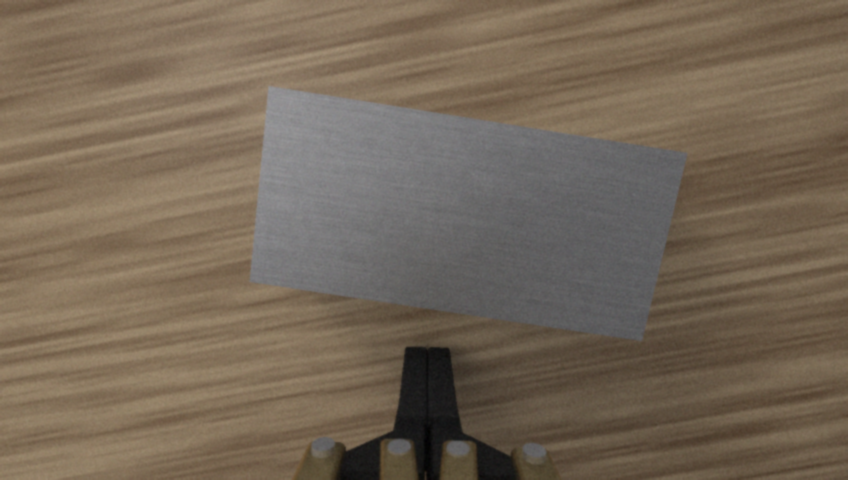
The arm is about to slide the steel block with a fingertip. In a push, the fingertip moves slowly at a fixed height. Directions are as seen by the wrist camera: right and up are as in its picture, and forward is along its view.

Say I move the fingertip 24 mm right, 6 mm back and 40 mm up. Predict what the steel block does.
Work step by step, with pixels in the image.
The push goes from (426, 378) to (503, 254).
In the image, it goes mostly up.
The center of mass is at (459, 213). Projected to the push's height, it's at (456, 210).
The push's line passes right of the center of mass.
Pushing up, right of the center of mass, turns it counterclockwise.
Answer: It slides, and turns counterclockwise by about 25° (seen from above).
